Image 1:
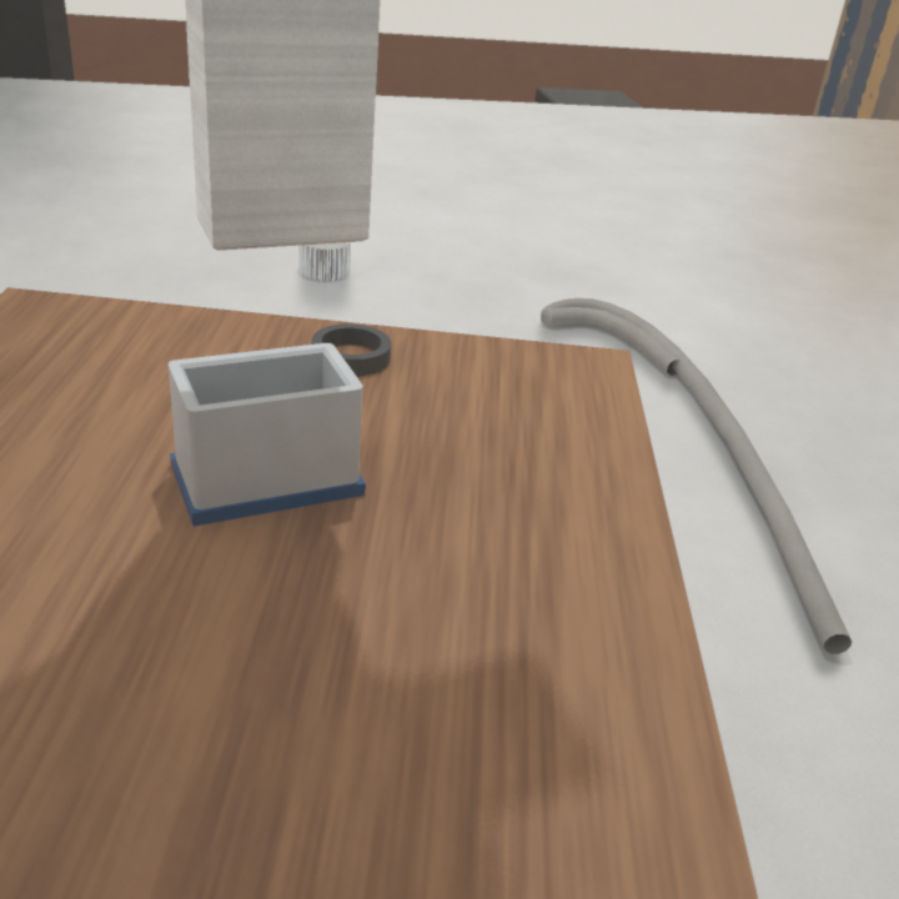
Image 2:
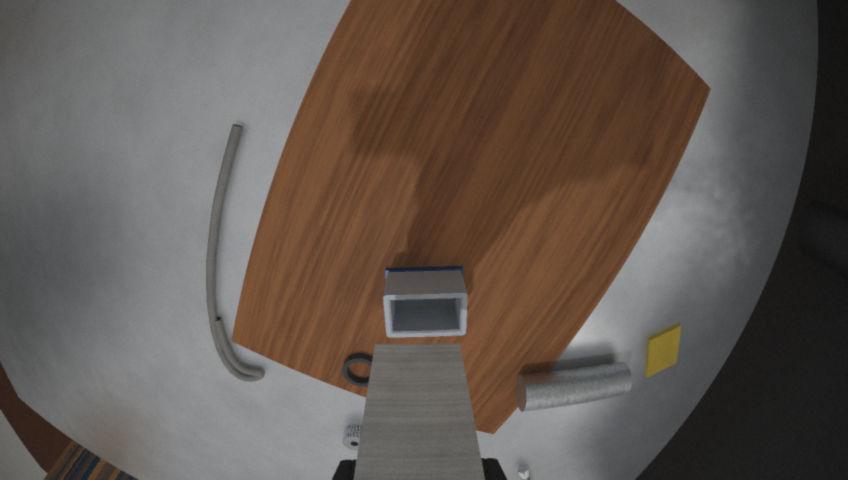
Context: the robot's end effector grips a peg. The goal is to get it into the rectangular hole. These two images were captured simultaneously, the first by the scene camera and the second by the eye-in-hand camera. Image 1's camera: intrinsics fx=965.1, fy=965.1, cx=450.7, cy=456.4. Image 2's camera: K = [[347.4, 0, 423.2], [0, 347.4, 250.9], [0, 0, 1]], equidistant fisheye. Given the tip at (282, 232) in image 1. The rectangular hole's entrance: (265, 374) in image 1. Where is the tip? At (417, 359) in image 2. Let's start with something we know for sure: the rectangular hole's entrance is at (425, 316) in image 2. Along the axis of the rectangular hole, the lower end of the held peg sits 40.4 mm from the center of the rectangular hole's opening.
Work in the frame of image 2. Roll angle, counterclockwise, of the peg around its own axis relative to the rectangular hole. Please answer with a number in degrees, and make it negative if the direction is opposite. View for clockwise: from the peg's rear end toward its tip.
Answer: -1
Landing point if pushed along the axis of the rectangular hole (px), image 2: (417, 315)
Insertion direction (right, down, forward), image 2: [-0.02, -0.36, 0.93]
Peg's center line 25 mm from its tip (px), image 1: (282, 132)
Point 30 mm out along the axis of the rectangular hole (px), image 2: (427, 347)
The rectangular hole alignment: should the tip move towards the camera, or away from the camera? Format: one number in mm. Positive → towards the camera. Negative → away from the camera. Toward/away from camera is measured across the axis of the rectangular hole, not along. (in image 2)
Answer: -0.7
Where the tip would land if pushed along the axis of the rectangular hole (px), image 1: (283, 373)
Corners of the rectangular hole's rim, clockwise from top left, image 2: (390, 300), (460, 298), (459, 330), (392, 332)
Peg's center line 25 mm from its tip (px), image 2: (417, 395)
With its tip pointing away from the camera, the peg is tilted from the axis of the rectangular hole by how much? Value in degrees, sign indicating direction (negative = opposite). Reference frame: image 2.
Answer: +1
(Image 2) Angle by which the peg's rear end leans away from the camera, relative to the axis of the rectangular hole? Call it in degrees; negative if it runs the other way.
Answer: -1
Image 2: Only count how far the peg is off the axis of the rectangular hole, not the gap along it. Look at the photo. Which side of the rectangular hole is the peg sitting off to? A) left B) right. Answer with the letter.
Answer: A
